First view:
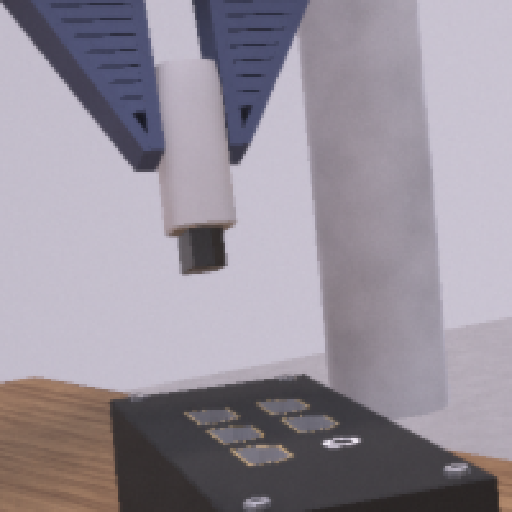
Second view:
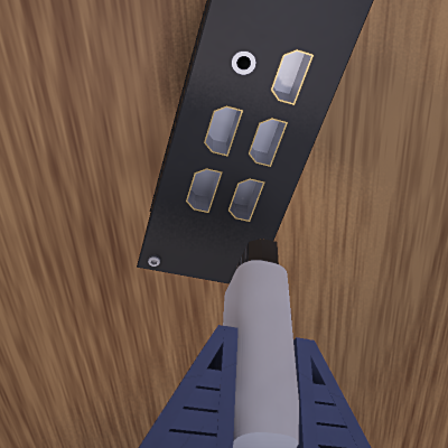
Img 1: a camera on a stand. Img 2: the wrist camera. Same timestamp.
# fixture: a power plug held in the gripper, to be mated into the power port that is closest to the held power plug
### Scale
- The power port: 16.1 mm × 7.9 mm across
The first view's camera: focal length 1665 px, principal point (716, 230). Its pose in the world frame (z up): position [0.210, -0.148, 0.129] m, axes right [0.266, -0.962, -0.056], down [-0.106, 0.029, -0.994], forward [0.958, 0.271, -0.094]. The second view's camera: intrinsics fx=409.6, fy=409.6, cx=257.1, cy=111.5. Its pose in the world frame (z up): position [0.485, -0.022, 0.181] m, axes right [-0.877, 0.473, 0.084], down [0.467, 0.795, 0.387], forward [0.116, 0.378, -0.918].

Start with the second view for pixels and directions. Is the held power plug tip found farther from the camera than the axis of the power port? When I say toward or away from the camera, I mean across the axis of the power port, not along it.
no
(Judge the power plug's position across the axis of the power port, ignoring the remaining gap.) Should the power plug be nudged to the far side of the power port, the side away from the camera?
Yes
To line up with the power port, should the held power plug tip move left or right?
left
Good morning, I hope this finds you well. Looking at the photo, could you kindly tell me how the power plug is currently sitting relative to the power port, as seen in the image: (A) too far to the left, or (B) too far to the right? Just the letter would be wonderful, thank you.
B
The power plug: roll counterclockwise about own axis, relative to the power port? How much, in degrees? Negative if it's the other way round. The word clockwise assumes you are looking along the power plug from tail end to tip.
0
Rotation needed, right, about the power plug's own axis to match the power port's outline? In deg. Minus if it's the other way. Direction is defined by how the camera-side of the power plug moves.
0
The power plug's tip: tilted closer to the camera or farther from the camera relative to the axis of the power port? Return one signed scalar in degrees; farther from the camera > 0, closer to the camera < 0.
-9
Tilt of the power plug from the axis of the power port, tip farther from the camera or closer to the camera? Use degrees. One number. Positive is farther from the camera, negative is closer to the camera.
-9
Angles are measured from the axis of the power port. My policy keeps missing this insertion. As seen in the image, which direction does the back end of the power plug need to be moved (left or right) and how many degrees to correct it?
Right, 4 degrees
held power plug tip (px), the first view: (205, 270)
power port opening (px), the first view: (213, 416)
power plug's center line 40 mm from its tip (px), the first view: (184, 83)
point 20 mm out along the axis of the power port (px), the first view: (205, 323)
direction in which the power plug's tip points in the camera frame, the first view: [0.13, 0.99, -0.07]
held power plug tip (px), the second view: (254, 256)
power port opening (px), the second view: (245, 199)
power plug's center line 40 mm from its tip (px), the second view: (257, 431)
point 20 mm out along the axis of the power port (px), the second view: (248, 238)
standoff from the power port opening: 31.8 mm
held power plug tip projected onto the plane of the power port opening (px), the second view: (247, 190)
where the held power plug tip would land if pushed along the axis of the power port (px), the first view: (217, 418)
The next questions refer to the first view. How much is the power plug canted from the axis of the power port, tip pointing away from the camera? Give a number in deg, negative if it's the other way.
-10
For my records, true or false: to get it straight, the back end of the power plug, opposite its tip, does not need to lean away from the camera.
True
